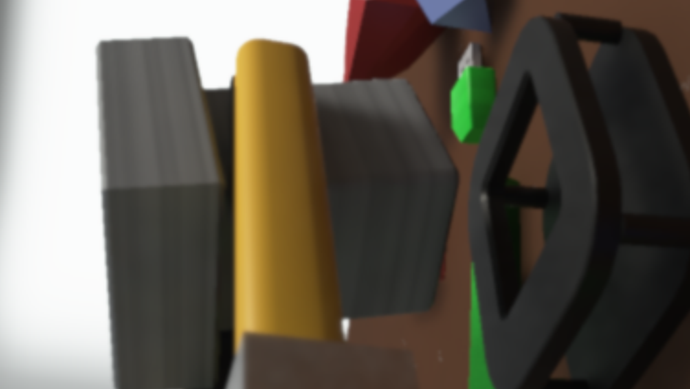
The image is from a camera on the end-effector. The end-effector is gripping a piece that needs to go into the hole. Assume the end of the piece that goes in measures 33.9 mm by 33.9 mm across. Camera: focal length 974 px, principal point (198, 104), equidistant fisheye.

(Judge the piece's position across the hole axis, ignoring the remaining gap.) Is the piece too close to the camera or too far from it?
Too far
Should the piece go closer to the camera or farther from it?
Closer
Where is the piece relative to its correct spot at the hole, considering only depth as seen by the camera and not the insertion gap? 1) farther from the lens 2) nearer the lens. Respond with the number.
1
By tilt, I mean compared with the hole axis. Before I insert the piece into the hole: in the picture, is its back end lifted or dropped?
Dropped
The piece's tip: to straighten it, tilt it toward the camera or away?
Toward, by 5°.
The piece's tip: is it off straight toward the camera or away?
Away, by 5°.
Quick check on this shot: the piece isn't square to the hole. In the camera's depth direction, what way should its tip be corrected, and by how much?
Toward the camera, 5°
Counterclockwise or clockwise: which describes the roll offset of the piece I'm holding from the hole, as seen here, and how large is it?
Counterclockwise, 11°.
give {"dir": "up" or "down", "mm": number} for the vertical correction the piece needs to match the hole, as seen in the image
{"dir": "up", "mm": 1.1}
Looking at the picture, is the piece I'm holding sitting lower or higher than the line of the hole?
lower
